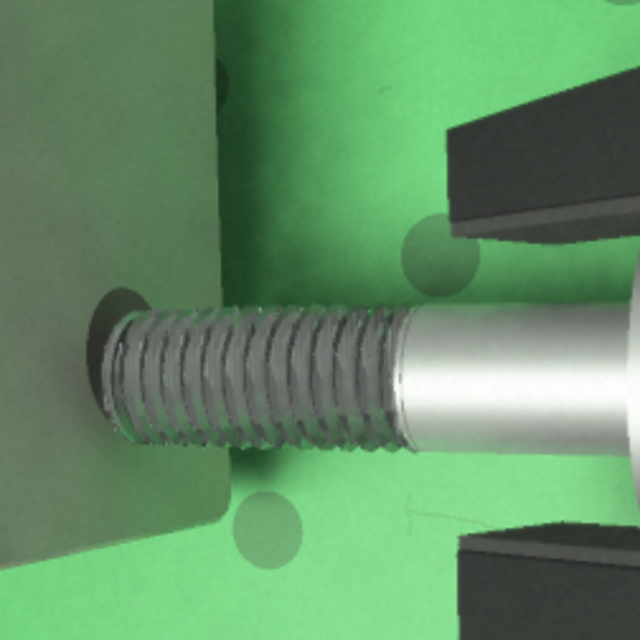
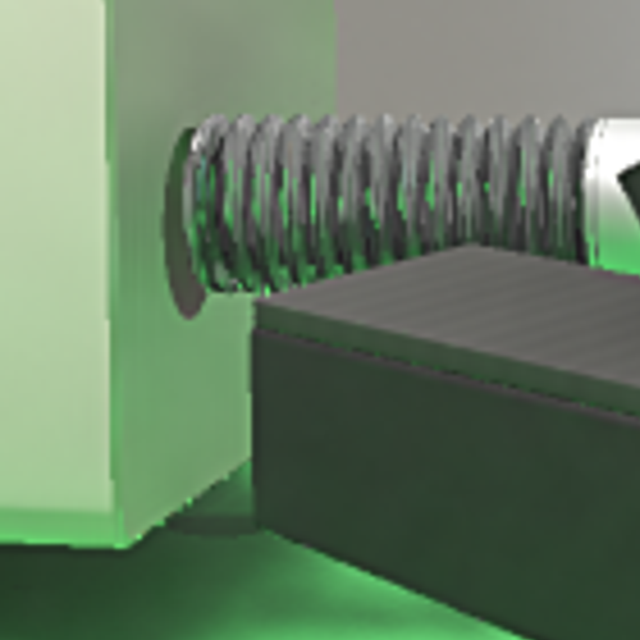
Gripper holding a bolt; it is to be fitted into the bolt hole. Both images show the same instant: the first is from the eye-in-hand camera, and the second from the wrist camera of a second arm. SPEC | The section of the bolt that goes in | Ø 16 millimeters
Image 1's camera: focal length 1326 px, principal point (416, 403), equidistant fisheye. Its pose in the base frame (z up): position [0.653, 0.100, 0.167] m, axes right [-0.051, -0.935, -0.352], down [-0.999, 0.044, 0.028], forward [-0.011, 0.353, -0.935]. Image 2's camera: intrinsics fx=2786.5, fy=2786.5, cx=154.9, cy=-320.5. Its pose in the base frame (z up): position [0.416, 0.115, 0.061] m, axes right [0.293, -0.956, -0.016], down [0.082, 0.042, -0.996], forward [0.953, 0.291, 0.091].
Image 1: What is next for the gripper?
Tilt the bolt's back end 3° up in the image, pivoting on its tip. Move the bolt 2.2 mm up in the image and 2.0 mm away from the camera. Then slide it straight in.
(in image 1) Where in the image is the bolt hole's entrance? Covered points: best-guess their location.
(127, 358)
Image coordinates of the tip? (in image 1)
(136, 377)
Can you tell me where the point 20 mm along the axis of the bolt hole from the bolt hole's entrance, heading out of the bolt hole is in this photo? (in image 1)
(277, 348)
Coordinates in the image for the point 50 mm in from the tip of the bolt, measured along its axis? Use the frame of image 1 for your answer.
(560, 378)
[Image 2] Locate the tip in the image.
(209, 203)
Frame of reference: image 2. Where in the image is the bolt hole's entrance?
(191, 222)
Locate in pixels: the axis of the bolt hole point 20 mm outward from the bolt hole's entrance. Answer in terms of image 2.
(410, 226)
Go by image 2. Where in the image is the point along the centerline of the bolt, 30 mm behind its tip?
(544, 209)
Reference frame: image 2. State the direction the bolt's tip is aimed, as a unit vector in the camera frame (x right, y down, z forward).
[-0.94, 0.05, 0.34]
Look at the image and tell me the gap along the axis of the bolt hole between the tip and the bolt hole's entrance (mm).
2.5 mm
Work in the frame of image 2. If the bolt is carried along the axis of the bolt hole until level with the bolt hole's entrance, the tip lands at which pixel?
(183, 202)
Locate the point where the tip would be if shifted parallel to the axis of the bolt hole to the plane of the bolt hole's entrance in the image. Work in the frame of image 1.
(118, 378)
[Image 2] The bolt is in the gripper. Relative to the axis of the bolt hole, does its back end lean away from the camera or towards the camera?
towards
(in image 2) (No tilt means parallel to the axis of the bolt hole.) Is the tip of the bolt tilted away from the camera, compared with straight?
Yes
